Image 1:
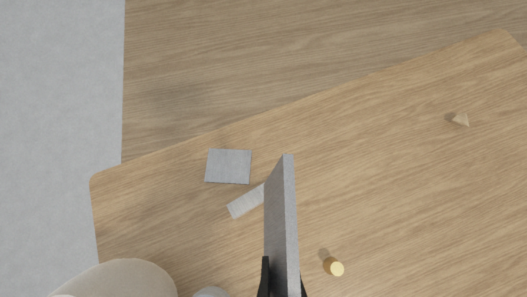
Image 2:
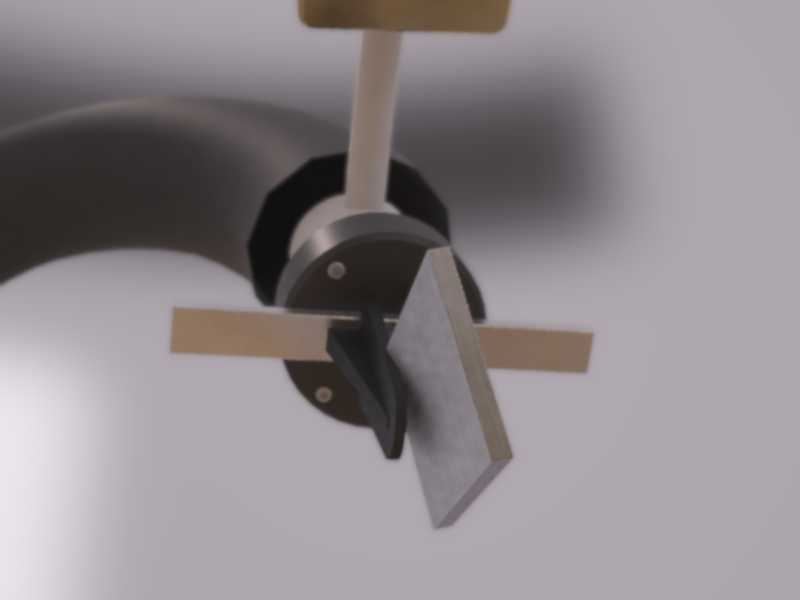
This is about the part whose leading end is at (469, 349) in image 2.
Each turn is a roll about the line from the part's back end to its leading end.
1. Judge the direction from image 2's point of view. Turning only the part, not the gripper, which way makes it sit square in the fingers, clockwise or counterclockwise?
Clockwise

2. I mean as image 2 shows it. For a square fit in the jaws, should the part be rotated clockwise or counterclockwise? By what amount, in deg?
14° clockwise

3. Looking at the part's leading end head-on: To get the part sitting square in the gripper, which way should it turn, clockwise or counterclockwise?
Clockwise

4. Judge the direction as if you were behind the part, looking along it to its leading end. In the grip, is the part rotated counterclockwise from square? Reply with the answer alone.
No
